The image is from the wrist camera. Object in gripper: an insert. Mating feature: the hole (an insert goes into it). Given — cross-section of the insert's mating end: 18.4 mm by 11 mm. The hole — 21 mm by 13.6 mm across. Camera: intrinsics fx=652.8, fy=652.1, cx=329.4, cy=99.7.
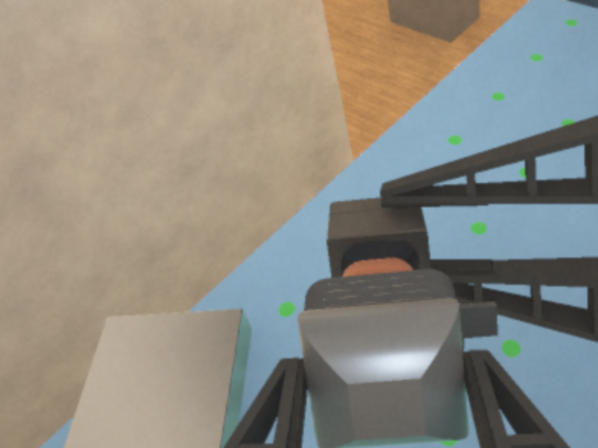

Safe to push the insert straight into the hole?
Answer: Yes. It's lined up and straight, so slide it straight in.
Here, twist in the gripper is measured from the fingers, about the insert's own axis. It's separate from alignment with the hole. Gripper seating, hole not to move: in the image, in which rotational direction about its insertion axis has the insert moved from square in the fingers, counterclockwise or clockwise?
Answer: Counterclockwise
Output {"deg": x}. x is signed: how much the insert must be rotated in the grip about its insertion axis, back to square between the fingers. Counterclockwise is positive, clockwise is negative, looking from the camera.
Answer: {"deg": -3}
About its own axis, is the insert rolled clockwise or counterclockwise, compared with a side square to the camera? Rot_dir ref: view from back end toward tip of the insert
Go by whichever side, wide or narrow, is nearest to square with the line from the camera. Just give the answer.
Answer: counterclockwise
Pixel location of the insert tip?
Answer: (378, 278)
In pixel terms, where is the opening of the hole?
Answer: (380, 266)
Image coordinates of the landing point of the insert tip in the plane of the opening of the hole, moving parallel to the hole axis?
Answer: (377, 265)
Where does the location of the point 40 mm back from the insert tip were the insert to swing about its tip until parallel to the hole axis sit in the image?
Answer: (385, 386)
